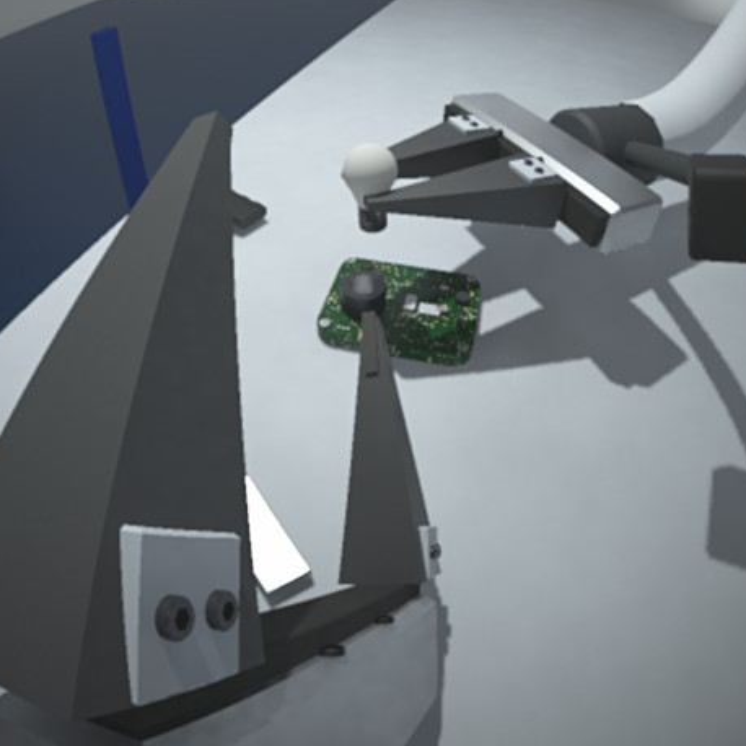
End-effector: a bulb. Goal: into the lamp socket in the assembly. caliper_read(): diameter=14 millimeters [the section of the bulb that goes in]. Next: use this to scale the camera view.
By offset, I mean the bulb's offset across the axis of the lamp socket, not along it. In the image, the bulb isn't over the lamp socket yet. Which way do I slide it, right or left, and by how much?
Left, 4.3 mm
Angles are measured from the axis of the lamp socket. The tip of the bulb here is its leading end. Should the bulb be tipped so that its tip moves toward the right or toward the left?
Its tip should move toward the left.
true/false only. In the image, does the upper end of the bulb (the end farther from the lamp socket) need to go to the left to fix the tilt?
false
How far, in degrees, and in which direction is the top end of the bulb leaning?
4° to the left
